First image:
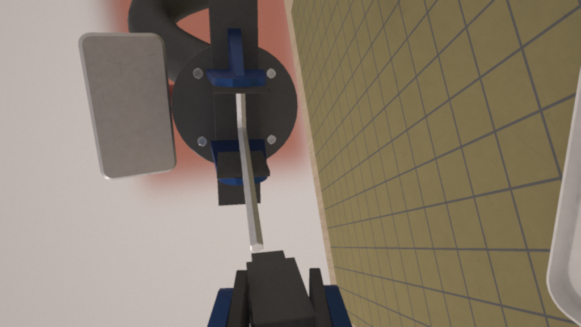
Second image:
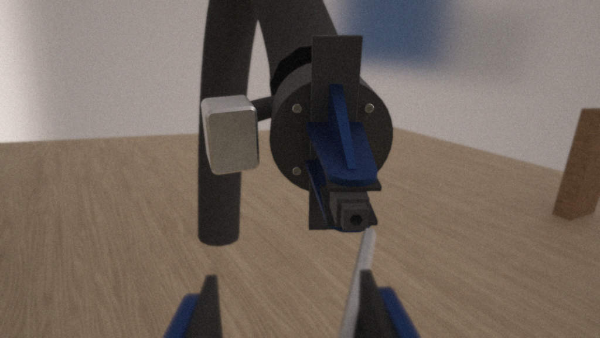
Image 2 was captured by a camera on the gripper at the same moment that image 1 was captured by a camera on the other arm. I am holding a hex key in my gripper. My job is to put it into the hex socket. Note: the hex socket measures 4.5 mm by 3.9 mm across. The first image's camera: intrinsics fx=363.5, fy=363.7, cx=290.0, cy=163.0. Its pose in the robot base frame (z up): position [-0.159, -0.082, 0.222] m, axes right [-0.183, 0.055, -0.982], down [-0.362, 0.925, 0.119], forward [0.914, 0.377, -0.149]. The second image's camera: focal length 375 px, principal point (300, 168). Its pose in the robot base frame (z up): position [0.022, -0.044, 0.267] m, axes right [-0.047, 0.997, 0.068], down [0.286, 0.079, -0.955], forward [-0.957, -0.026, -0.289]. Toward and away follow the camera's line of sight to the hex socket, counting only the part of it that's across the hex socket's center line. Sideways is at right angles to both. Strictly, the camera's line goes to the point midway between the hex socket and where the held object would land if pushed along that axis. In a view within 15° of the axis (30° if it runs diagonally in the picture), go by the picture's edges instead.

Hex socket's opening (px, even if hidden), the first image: (267, 266)
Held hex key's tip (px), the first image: (257, 247)
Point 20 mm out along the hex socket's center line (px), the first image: (259, 228)
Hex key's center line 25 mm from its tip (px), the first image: (249, 189)
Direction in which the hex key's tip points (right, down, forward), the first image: [0.17, 0.56, -0.81]
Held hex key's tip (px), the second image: (369, 233)
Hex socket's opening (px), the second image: (355, 220)
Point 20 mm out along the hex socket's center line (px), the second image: (369, 251)
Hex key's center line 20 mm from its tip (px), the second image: (362, 270)
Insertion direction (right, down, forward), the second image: [-0.04, -0.29, 0.96]
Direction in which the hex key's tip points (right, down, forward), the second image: [0.26, -0.28, 0.92]
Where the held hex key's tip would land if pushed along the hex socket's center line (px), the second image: (361, 216)
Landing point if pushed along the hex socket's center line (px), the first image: (261, 273)
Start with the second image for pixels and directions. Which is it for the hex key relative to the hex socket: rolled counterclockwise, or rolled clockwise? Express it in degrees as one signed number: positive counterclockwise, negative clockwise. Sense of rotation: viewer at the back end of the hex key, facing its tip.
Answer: -1
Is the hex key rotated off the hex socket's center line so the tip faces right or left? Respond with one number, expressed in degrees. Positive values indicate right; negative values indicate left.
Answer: +16
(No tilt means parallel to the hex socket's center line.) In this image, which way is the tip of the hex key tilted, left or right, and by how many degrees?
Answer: Right, 16 degrees
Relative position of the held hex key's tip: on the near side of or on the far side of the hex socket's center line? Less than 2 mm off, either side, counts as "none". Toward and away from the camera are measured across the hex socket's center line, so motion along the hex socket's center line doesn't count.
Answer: none
